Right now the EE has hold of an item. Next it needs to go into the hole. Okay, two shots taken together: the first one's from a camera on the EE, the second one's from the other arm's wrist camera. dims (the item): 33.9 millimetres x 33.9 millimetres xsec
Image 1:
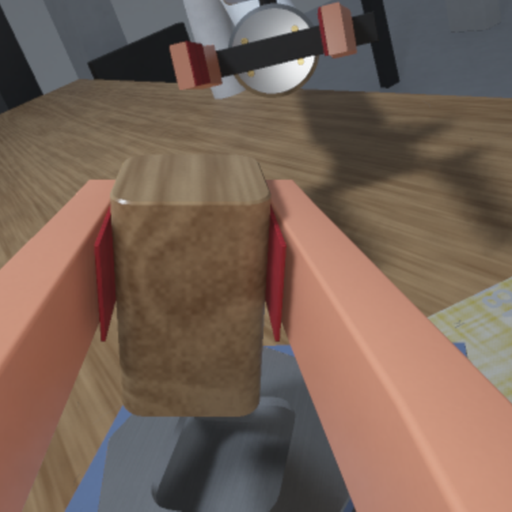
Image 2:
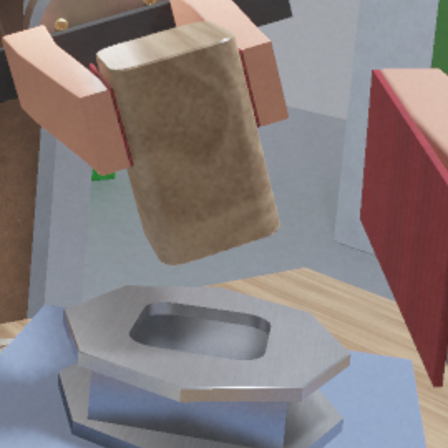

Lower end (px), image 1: (190, 369)
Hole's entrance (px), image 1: (224, 449)
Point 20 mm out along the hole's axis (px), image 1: (200, 398)
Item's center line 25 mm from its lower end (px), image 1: (190, 287)
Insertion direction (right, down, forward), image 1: [0.34, 0.86, 0.37]
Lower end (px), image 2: (210, 230)
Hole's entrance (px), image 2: (201, 329)
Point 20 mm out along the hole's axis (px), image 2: (208, 260)
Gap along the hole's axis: 29 mm
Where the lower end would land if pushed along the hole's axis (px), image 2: (200, 330)
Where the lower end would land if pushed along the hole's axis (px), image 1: (226, 444)

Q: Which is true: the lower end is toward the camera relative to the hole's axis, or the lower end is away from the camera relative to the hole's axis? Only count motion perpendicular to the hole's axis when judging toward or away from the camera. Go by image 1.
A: Away

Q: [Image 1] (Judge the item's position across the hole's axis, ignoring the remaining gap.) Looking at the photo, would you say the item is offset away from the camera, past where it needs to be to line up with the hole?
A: Yes

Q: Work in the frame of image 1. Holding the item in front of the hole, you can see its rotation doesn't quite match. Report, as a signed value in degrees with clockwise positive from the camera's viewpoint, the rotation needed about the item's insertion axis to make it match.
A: +22 degrees

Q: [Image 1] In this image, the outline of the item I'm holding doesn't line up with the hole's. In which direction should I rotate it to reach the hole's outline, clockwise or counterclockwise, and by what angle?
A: Clockwise, 22°.

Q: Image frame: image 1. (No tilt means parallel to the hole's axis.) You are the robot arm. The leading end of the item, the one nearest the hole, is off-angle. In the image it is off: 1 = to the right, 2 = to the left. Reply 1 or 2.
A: 2
